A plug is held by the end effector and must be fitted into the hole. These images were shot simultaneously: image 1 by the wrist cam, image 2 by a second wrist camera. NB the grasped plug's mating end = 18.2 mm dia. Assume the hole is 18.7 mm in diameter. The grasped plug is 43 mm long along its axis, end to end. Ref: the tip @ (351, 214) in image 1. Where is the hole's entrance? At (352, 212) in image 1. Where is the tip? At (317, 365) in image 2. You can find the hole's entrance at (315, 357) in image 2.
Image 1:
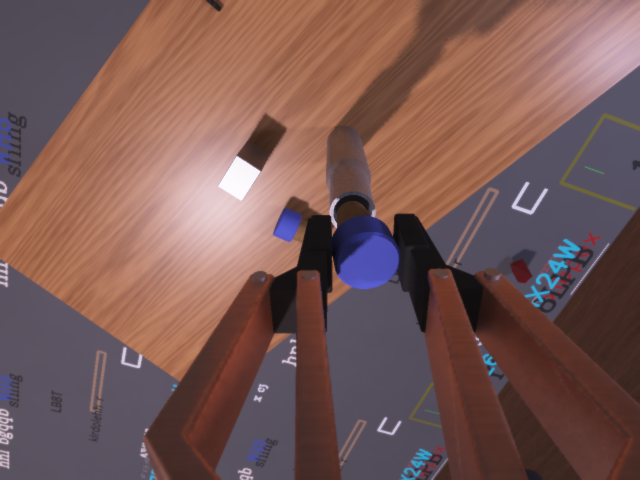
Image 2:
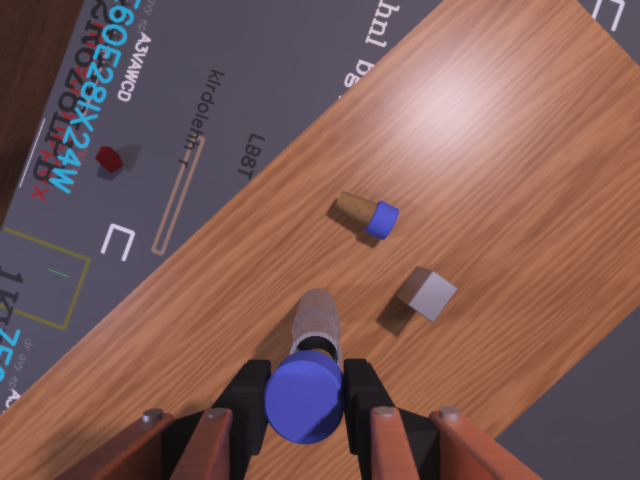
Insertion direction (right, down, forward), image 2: [0.01, 0.01, 1.00]
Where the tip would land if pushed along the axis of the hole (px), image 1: (350, 209)
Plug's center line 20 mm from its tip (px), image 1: (358, 234)
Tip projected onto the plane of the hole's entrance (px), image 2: (317, 361)
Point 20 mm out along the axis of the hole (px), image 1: (354, 230)
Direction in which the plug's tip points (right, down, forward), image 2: [0.11, 0.04, 0.99]
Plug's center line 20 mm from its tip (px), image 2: (311, 380)
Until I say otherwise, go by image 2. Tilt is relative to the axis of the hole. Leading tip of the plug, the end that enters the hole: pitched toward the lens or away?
Away
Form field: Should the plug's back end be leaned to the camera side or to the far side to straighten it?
The back end should be leaned 2° to the far side.
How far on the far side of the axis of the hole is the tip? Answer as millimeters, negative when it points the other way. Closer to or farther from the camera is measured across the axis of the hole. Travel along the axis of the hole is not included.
+2
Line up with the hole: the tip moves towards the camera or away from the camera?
Towards
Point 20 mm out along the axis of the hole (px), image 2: (315, 373)
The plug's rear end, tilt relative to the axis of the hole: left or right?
Left
